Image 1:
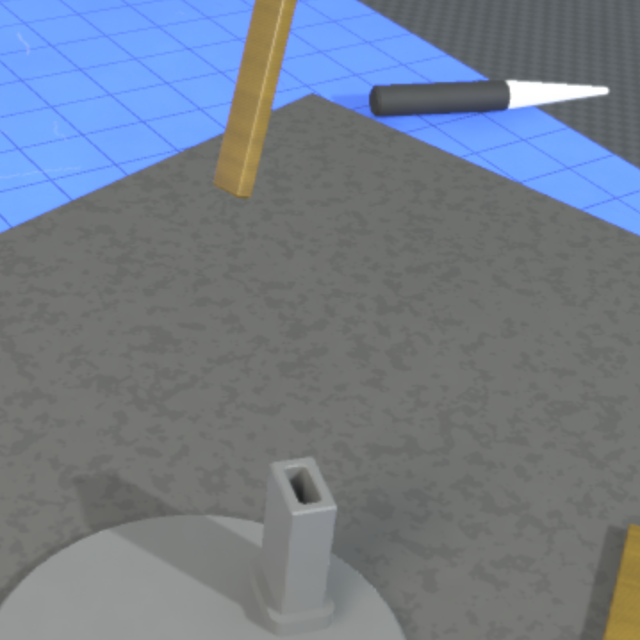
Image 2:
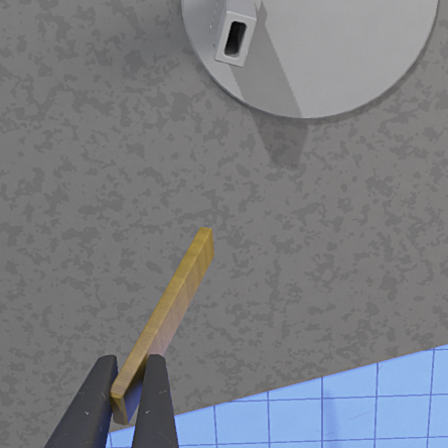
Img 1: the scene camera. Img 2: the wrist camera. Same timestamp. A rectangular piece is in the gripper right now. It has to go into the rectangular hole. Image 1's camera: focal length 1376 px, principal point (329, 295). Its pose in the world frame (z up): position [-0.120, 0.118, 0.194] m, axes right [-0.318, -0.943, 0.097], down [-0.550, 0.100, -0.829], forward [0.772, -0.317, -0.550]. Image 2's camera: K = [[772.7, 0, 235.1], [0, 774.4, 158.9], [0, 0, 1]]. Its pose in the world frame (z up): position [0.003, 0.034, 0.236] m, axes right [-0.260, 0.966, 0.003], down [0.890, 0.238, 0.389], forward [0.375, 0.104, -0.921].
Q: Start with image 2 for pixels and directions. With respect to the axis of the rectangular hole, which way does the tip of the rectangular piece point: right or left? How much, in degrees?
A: 17° right
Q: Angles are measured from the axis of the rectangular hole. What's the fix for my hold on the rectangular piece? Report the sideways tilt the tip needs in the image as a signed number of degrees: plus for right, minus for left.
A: -17°
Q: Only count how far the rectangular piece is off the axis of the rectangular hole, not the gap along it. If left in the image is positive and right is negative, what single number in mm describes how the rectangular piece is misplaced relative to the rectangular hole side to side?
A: +5 mm
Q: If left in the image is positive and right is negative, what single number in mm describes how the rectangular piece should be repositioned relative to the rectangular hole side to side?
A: -5 mm
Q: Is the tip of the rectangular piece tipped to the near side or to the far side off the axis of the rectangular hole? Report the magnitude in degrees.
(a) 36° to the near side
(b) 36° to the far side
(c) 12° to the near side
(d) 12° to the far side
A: c
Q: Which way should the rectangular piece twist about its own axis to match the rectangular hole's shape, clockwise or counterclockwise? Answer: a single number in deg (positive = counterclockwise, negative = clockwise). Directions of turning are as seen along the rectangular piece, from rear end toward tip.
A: -16
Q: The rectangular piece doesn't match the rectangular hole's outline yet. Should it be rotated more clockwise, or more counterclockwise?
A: It should be rotated more clockwise.
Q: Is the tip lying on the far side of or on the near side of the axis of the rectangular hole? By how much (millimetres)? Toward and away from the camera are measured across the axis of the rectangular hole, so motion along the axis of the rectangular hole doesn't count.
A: 42 mm to the far side
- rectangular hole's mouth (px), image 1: (302, 483)
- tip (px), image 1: (231, 192)
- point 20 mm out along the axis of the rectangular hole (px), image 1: (313, 394)
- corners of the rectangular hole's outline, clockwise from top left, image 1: (283, 467), (305, 464), (322, 500), (300, 503)
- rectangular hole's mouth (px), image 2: (235, 40)
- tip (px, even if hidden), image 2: (207, 240)
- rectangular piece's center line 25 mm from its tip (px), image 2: (170, 310)
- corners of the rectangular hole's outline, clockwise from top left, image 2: (232, 20), (247, 24), (237, 59), (222, 55)
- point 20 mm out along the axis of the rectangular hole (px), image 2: (235, 60)
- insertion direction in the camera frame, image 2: [0.00, -0.39, 0.92]
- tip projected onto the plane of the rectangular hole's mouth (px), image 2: (211, 179)
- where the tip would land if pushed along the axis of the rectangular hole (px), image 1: (220, 350)
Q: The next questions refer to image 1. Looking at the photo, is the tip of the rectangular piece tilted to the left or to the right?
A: To the left.
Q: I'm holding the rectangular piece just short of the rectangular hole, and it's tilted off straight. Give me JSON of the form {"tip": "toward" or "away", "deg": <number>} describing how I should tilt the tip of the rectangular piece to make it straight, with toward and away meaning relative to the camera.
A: {"tip": "away", "deg": 19}
